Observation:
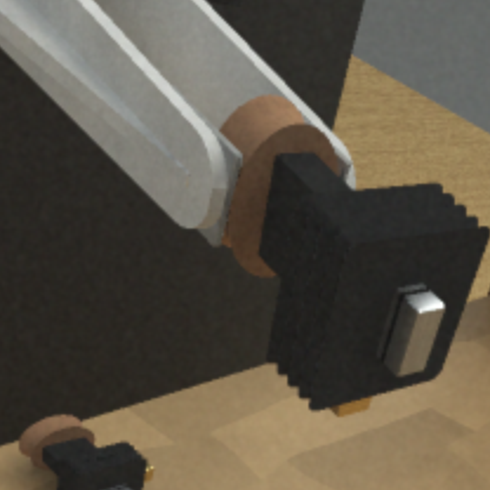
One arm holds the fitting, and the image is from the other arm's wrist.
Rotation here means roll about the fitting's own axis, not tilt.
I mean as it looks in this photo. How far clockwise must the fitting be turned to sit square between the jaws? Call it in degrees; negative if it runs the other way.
7
